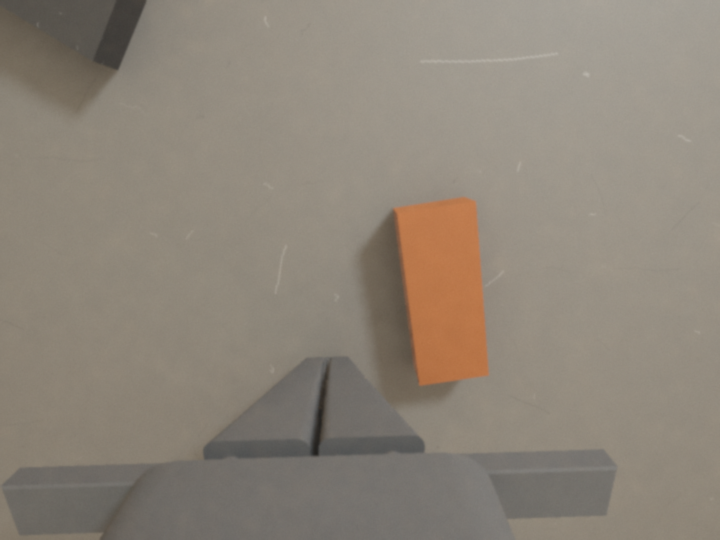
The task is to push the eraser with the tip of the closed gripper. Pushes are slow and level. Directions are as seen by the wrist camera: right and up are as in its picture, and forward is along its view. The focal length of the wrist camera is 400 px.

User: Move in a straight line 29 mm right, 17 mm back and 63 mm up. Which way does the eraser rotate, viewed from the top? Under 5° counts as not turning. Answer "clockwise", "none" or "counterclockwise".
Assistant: clockwise
